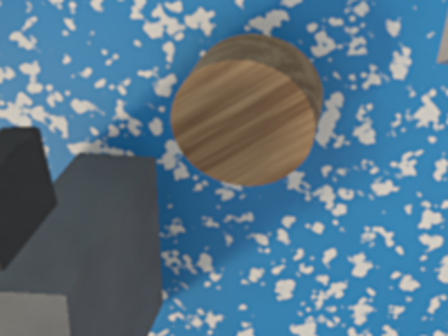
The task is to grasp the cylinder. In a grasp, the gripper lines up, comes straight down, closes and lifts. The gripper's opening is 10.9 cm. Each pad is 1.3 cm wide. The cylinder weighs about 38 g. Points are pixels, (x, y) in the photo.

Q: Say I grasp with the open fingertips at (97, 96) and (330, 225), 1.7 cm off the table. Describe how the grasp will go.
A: It slips out as the fingers close.
